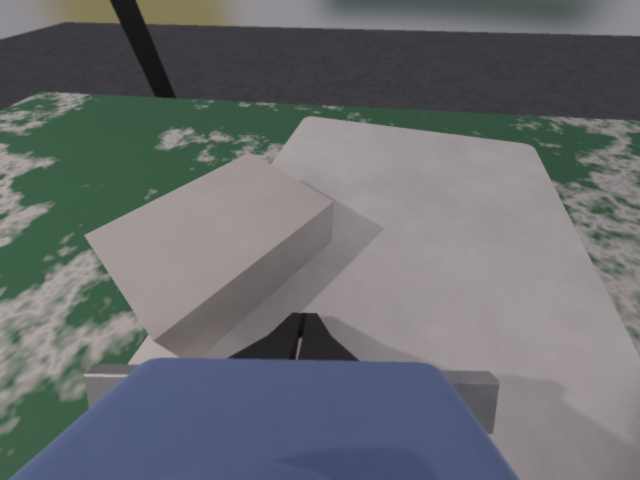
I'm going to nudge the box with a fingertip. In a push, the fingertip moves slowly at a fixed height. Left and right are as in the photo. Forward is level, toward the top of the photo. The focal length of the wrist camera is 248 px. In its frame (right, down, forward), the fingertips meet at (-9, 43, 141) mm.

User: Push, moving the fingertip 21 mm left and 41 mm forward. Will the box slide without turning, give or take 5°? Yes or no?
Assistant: No

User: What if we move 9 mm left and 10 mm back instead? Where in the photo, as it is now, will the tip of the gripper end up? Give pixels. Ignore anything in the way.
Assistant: (287, 334)

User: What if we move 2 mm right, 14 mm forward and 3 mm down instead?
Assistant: (308, 296)

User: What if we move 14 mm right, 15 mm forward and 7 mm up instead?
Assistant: (329, 287)
